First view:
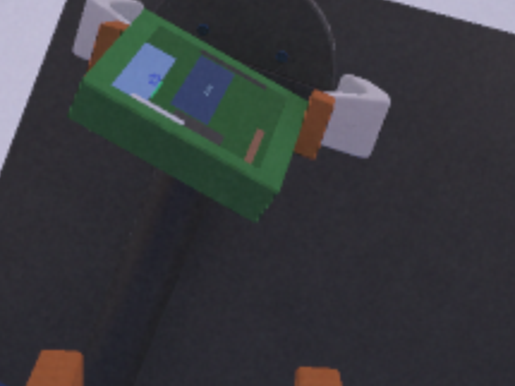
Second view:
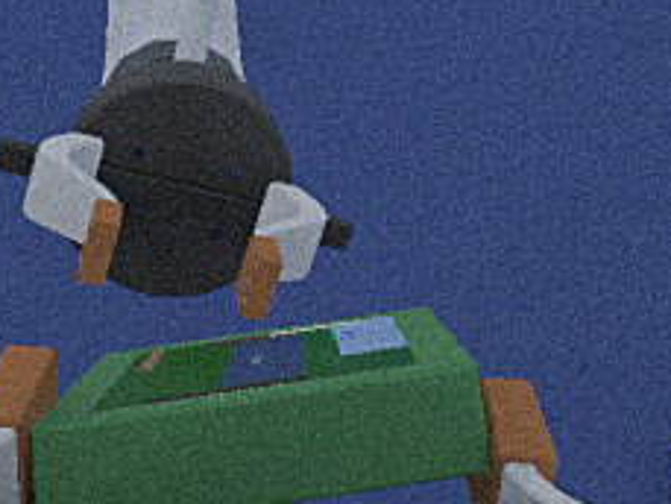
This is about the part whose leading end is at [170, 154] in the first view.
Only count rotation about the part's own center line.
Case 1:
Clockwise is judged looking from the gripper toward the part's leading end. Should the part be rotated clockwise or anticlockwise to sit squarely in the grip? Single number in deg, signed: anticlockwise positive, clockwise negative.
-12
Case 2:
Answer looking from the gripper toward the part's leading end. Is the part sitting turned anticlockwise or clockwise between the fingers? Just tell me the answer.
Anticlockwise
